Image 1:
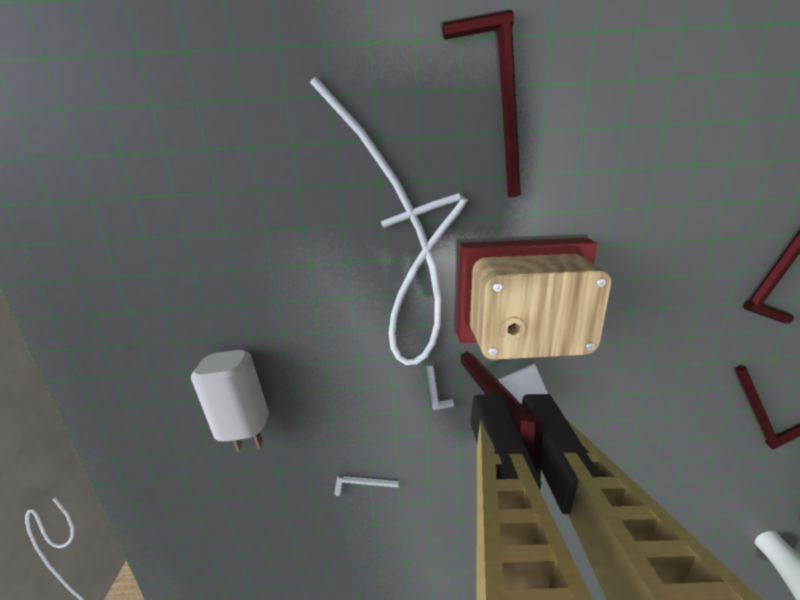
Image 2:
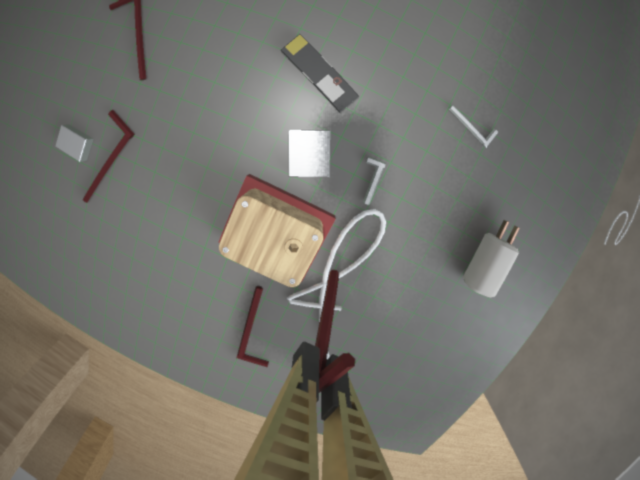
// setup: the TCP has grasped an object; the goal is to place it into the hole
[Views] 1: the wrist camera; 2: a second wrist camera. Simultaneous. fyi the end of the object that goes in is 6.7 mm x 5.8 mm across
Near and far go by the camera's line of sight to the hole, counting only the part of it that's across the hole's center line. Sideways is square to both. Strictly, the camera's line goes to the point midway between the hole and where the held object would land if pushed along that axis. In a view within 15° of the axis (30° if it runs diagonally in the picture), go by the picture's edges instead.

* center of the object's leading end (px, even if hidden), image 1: (466, 358)
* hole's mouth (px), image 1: (513, 329)
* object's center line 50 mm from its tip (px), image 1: (498, 395)
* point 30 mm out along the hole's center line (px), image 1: (535, 362)
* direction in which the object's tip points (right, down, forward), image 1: [-0.05, -0.10, 0.99]
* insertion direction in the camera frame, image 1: [-0.05, -0.39, 0.92]
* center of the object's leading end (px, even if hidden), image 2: (334, 273)
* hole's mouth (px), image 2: (293, 248)
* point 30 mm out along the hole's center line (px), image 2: (289, 266)
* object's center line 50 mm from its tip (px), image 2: (323, 338)
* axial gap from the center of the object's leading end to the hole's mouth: 0.0187 m
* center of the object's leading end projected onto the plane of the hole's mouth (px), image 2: (333, 261)
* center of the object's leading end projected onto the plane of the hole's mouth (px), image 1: (458, 338)
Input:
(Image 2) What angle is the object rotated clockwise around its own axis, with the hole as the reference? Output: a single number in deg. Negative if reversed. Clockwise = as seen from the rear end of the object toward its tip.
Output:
3
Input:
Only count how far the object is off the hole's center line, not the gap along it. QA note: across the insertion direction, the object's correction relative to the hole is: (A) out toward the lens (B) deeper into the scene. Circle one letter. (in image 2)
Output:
A
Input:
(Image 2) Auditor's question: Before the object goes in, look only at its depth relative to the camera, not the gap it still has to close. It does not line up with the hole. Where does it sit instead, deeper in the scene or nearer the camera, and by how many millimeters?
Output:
Deeper in the scene, 7.6 mm
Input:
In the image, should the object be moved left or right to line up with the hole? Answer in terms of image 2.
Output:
Left
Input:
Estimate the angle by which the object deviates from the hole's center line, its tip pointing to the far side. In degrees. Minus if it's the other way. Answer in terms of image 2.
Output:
-16
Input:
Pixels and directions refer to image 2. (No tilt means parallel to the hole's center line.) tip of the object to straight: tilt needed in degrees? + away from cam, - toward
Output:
+16°
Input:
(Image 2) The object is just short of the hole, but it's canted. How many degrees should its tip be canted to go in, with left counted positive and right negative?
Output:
+7°
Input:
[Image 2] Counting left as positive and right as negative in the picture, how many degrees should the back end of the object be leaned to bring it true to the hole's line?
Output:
-7°
